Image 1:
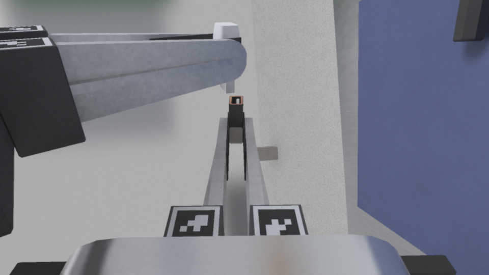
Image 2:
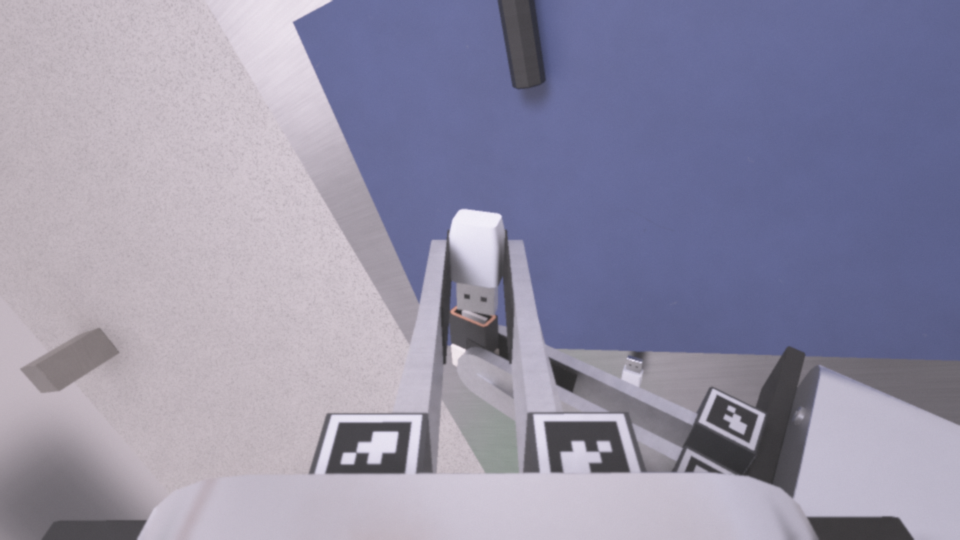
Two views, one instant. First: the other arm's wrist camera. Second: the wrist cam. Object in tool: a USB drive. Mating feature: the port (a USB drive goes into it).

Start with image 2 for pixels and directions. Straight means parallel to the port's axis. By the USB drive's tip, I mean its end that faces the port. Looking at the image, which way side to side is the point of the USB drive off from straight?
Left

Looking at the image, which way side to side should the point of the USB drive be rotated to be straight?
Right

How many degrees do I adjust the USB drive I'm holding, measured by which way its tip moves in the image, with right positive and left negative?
2°

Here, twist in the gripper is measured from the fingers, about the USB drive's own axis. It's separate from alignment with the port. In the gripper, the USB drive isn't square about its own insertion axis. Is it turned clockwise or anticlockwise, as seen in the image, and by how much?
clockwise, 16°

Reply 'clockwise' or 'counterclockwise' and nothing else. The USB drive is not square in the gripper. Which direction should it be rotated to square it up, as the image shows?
counterclockwise

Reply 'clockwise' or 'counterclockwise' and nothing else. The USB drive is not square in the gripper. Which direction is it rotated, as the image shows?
clockwise

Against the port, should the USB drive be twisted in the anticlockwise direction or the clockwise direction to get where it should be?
clockwise

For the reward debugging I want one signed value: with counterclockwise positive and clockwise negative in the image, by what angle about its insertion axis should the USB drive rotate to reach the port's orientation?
-19°

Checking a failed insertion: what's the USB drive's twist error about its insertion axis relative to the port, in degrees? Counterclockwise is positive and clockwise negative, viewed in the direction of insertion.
19°

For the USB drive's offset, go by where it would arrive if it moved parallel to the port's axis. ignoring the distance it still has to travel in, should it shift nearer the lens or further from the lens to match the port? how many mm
further from the lens, 7 mm

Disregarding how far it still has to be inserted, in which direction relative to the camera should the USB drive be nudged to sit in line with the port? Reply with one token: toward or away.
away

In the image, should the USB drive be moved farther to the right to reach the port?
No

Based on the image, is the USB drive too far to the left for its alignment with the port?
No

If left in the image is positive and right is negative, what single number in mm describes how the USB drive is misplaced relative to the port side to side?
-2 mm
